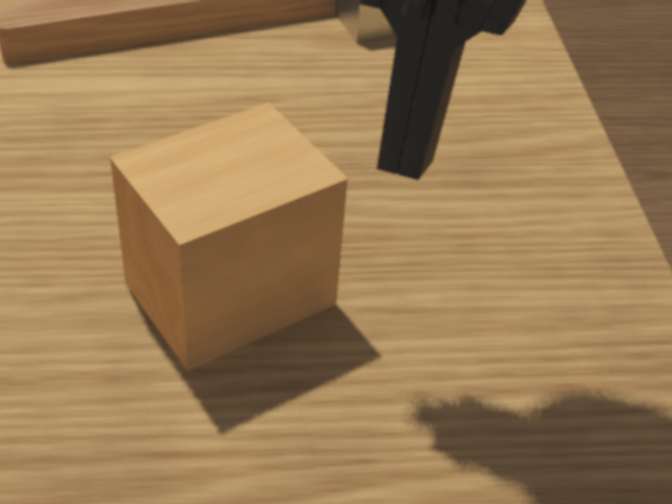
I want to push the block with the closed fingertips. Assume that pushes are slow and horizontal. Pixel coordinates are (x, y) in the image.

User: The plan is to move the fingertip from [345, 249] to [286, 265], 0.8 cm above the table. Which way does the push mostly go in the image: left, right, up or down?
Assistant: left

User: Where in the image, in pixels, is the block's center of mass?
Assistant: [228, 234]

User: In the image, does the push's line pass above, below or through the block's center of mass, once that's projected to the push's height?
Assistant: Through it

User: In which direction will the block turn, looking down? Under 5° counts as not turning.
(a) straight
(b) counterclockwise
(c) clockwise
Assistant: a
